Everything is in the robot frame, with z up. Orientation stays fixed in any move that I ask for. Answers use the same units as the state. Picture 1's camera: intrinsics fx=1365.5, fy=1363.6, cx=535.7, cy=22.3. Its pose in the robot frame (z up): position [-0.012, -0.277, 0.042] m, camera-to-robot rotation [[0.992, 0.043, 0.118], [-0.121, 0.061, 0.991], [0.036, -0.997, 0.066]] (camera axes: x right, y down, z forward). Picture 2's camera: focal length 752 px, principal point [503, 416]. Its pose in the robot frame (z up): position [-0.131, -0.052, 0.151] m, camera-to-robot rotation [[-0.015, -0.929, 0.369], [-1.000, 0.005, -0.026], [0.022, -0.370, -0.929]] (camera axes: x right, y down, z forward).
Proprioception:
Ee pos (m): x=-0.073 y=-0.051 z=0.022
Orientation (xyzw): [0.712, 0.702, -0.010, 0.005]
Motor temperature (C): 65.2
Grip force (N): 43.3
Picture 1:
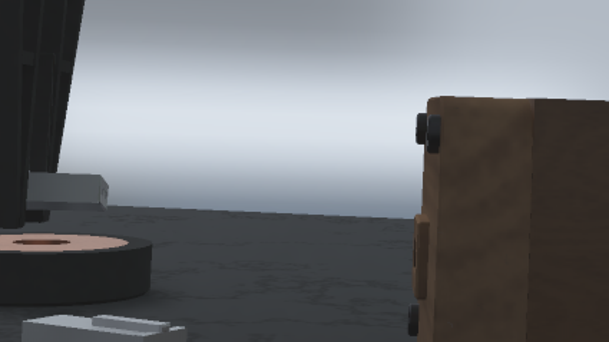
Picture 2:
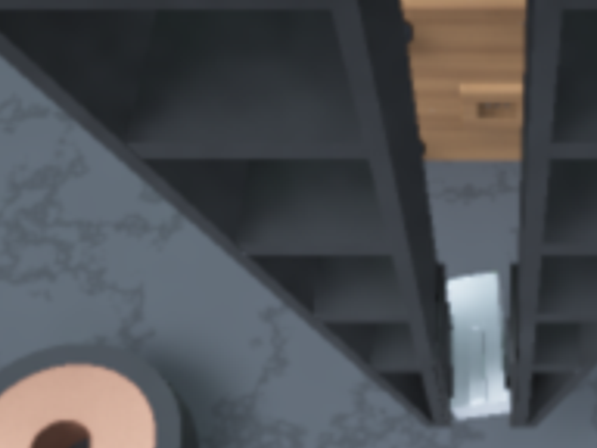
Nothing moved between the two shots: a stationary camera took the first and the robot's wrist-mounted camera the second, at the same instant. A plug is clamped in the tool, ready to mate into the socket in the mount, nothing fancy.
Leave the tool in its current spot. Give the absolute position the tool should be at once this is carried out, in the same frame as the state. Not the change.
x=-0.073 y=-0.051 z=0.022
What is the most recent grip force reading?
43.3 N
